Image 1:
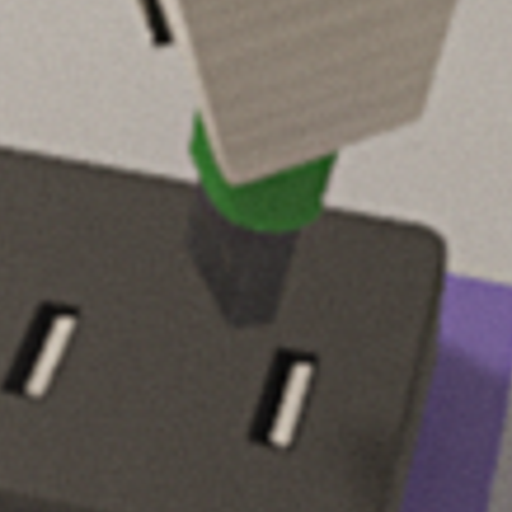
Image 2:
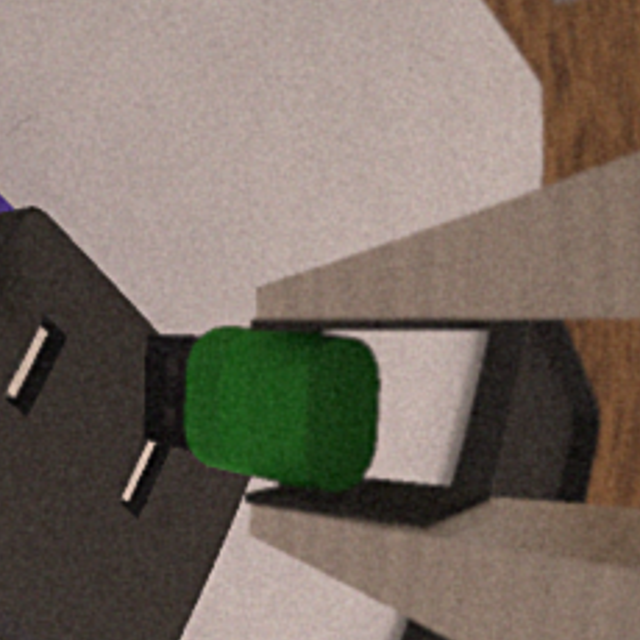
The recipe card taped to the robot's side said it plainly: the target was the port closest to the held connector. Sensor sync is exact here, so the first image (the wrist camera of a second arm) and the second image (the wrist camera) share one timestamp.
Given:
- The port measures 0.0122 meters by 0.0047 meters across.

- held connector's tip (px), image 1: (227, 283)
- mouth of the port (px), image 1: (283, 397)
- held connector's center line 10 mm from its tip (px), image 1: (248, 198)
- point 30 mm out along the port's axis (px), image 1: (279, 190)
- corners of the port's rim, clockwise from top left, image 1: (275, 345), (320, 354), (291, 451), (244, 441)
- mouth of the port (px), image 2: (36, 365)
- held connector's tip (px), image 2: (159, 386)
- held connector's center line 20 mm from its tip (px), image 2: (269, 403)
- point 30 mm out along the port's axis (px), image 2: (228, 362)
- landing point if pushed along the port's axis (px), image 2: (61, 386)
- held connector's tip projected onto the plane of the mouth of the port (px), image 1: (234, 390)
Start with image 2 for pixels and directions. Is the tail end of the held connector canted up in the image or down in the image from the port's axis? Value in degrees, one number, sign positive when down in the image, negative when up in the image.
4
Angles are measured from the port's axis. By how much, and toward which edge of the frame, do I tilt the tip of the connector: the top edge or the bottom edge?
4° toward the bottom edge
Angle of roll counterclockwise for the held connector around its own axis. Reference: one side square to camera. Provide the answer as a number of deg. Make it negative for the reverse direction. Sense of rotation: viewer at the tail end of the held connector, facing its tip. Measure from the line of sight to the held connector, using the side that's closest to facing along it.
9
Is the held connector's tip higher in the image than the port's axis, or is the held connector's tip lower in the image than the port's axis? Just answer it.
lower
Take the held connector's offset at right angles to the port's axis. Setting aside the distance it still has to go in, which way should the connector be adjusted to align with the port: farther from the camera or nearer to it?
Nearer
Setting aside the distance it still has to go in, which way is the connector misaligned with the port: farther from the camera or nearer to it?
Farther
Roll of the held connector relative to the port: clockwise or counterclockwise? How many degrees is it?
36° counterclockwise
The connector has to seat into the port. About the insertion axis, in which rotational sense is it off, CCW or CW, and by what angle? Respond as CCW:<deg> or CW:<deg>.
CCW:36
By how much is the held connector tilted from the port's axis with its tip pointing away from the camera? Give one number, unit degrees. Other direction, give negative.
15
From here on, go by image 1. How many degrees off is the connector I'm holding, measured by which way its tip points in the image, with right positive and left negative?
-13°
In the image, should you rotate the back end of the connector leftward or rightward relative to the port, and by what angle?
Leftward, 13°
